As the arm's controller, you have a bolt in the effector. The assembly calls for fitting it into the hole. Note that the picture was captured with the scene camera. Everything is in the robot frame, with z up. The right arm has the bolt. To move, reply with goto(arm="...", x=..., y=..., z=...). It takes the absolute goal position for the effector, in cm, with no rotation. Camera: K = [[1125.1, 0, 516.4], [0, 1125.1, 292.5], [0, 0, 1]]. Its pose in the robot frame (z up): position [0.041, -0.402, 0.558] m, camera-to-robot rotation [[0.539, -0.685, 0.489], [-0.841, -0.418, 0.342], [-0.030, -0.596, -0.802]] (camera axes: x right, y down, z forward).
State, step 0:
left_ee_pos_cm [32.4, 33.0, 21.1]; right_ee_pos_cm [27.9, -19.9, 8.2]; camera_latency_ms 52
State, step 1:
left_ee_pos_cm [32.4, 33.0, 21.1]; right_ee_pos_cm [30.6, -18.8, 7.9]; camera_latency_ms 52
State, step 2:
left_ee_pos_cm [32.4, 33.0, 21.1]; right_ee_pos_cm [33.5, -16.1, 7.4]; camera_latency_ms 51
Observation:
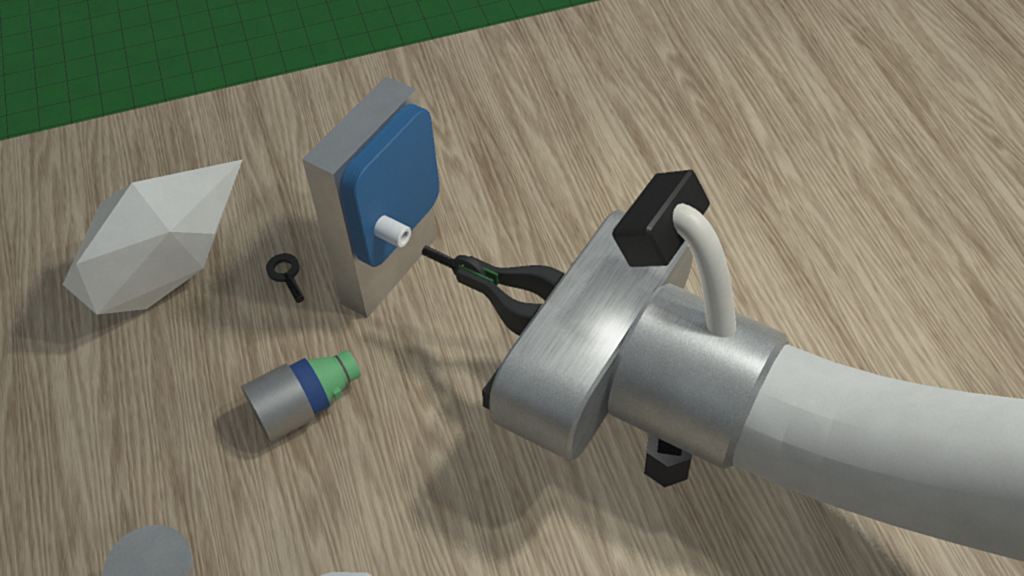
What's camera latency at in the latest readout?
51 ms
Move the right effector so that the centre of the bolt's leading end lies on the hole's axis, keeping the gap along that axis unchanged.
goto(arm="right", x=33.5, y=-16.1, z=7.7)
